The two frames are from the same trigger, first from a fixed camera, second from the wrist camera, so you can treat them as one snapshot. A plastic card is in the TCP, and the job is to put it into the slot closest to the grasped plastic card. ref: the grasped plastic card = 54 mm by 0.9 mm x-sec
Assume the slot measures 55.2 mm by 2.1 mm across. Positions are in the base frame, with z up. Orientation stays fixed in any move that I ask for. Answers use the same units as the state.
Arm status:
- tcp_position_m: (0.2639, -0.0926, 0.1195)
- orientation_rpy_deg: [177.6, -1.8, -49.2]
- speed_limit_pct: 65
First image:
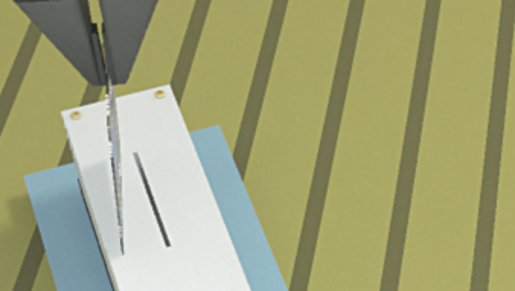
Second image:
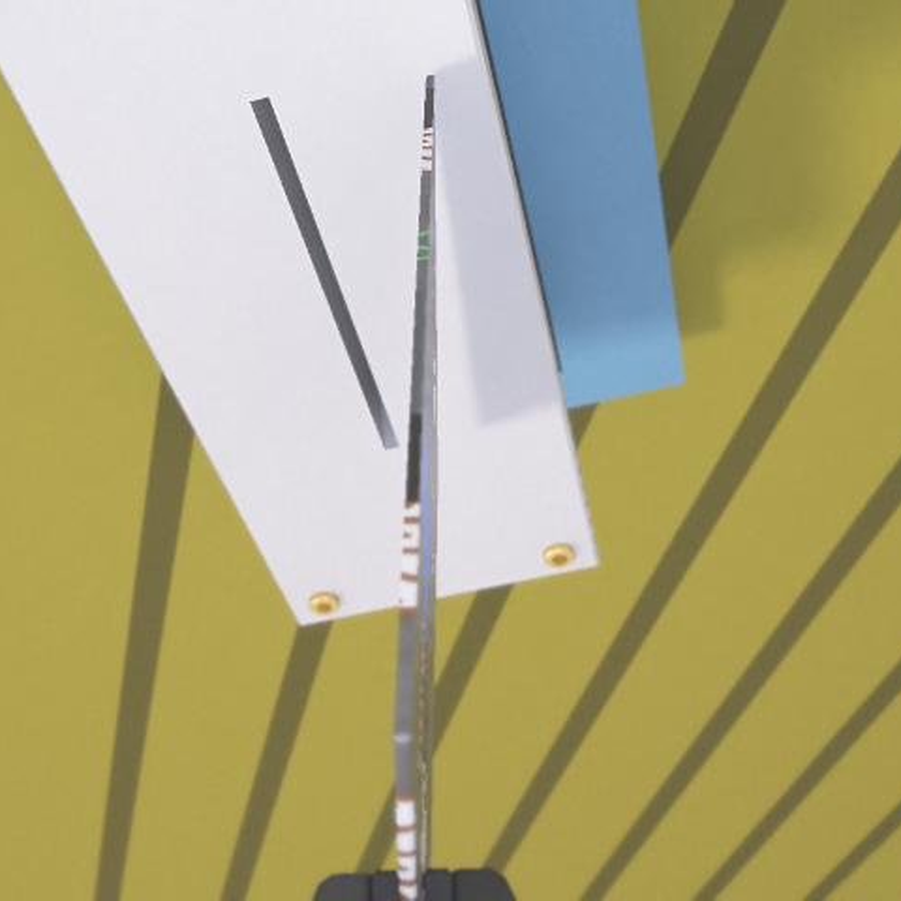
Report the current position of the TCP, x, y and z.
(0.2639, -0.0926, 0.1195)
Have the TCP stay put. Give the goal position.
(0.2639, -0.0926, 0.1195)
